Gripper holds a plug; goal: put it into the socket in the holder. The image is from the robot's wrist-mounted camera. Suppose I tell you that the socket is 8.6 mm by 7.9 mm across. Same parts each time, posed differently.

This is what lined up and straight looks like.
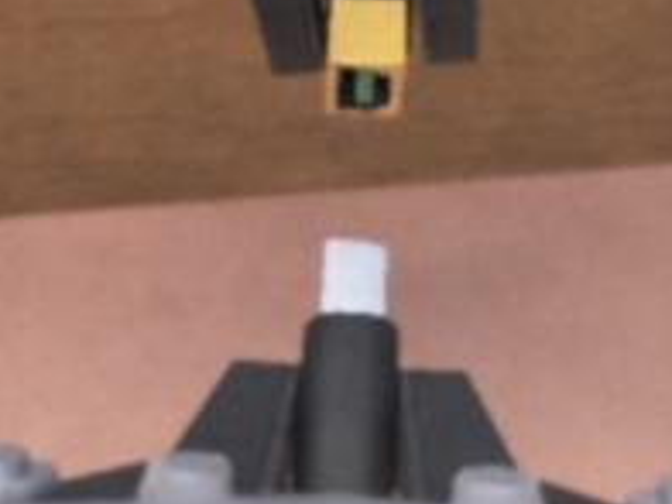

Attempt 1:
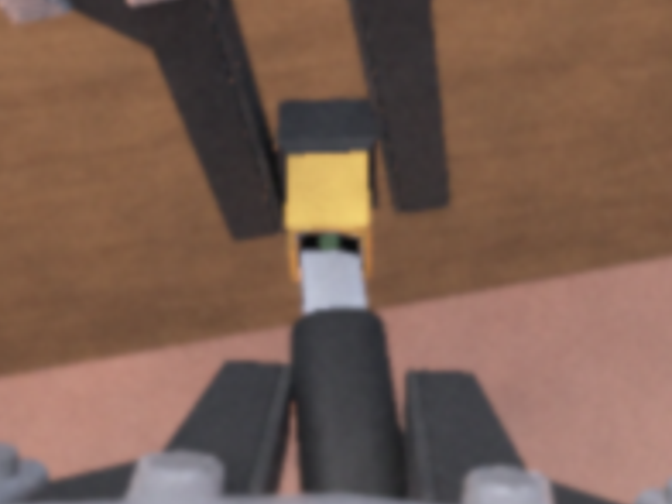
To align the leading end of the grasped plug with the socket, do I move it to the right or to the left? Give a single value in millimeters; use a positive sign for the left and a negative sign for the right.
-0.1

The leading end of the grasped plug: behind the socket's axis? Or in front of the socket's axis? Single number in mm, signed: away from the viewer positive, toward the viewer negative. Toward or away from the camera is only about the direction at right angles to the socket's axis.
0.1

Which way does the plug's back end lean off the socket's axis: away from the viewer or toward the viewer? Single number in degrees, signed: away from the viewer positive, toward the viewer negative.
-5

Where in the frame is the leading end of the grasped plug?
(329, 272)

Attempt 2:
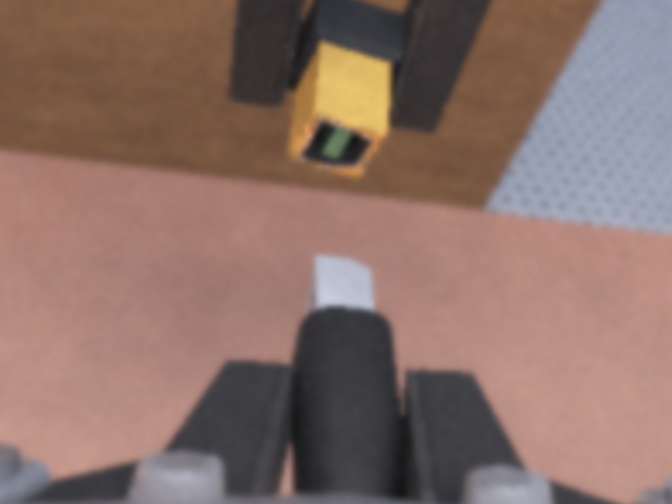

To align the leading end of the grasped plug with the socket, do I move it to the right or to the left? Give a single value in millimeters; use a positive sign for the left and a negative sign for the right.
1.4

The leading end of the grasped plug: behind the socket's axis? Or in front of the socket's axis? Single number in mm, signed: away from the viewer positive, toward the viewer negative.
2.8

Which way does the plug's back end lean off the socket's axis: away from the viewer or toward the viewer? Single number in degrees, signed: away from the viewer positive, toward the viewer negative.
-17

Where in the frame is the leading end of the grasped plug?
(338, 281)

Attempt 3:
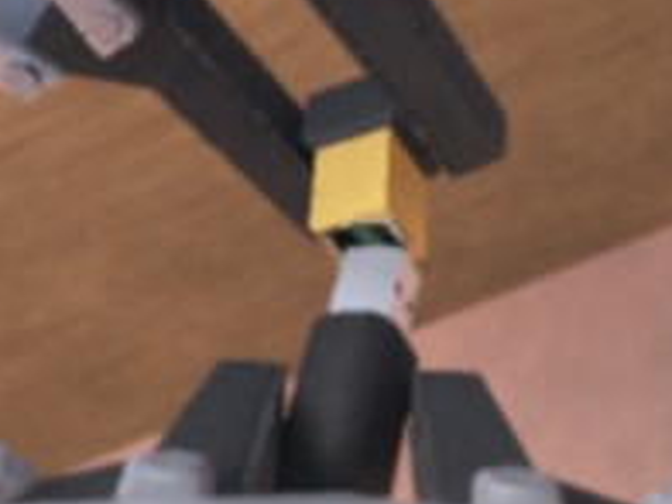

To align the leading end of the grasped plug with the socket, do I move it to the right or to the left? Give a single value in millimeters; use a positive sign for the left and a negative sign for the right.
2.3

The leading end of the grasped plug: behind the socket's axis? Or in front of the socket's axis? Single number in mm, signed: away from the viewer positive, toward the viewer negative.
3.0

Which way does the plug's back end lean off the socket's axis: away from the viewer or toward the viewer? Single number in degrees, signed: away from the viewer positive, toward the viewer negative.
-2

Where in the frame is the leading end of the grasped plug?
(385, 265)
